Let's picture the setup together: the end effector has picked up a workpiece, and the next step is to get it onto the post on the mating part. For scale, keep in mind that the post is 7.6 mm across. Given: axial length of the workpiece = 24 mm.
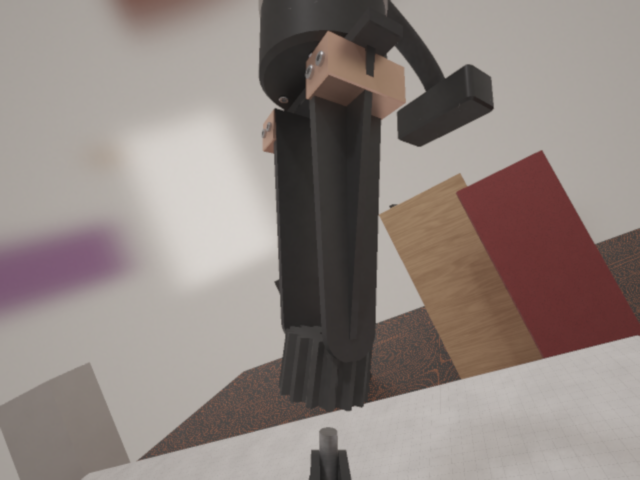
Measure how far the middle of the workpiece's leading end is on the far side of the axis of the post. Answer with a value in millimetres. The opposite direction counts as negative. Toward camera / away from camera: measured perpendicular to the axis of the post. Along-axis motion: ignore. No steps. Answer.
4
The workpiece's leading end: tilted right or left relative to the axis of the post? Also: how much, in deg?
7° left
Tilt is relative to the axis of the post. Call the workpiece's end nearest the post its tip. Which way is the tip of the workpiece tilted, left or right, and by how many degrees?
Left, 7 degrees
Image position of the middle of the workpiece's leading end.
(322, 391)
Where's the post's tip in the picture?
(328, 431)
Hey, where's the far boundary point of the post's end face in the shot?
(328, 427)
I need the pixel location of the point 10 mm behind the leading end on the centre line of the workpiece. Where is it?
(325, 367)
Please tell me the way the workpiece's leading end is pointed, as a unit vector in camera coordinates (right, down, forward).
[-0.12, 0.98, -0.13]
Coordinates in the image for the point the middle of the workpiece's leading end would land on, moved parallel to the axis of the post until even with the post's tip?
(322, 426)
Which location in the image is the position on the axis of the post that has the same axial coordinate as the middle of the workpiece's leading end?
(328, 395)
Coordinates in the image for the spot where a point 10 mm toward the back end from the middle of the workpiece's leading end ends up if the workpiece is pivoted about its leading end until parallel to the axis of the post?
(322, 367)
